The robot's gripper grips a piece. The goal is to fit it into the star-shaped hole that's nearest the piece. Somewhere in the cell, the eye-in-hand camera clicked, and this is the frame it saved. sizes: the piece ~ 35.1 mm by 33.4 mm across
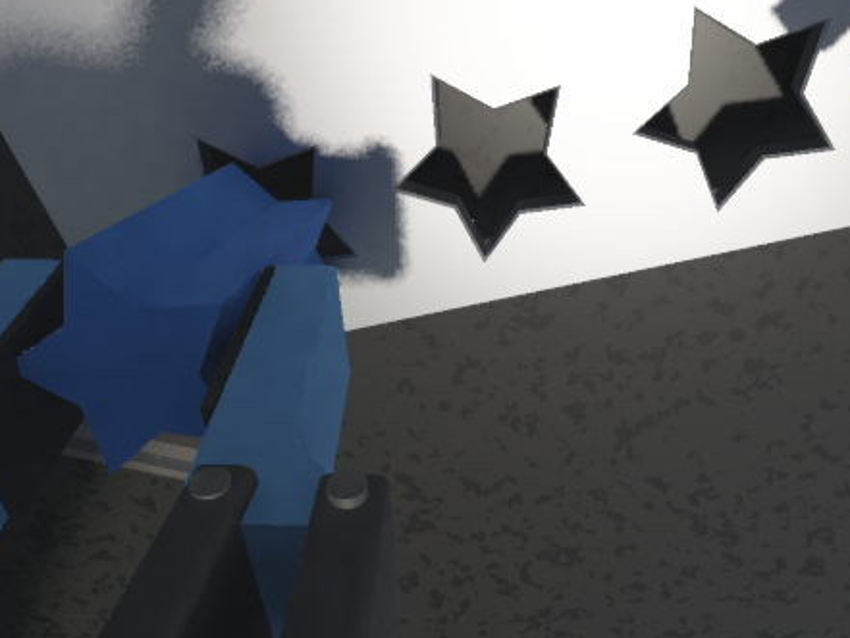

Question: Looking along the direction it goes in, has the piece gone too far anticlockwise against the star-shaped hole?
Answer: No

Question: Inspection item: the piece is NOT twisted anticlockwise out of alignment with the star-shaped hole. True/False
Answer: True

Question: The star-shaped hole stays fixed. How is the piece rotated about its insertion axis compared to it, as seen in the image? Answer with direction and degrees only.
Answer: clockwise 15 degrees

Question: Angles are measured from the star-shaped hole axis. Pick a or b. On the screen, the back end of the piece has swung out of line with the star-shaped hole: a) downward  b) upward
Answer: b

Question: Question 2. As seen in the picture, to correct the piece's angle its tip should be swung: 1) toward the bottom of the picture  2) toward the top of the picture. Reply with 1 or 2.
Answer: 2

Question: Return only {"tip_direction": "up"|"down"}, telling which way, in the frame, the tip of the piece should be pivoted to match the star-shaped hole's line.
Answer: {"tip_direction": "up"}

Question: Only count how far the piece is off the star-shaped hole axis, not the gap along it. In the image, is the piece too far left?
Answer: No

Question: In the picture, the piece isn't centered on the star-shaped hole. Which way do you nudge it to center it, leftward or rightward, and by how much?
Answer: Leftward, 1.4 mm

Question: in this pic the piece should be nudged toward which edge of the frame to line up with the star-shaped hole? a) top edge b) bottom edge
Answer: a
